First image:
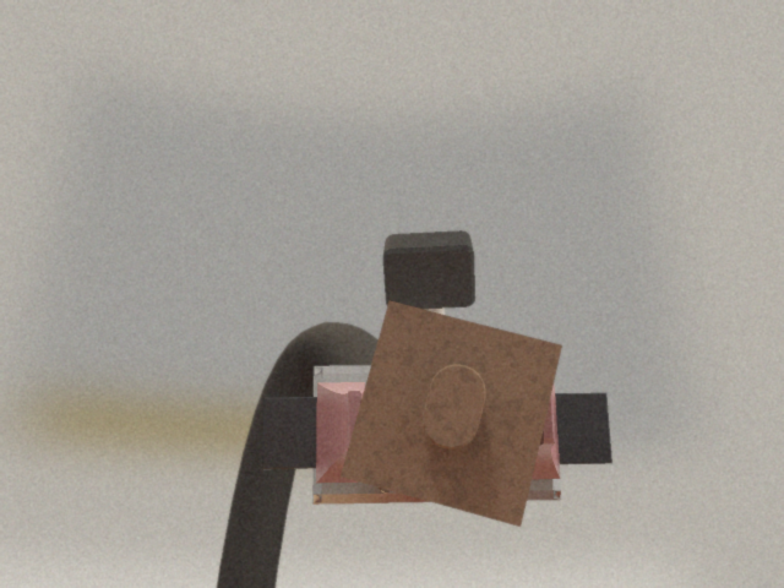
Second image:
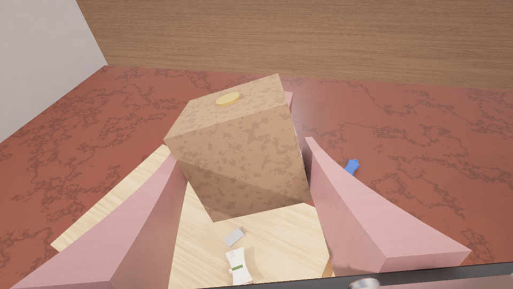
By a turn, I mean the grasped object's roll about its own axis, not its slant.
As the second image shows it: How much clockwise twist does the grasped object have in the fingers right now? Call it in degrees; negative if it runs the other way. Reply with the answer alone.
-15.9
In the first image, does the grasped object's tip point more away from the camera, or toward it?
toward
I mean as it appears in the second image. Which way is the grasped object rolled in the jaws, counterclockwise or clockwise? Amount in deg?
counterclockwise, 15.9°
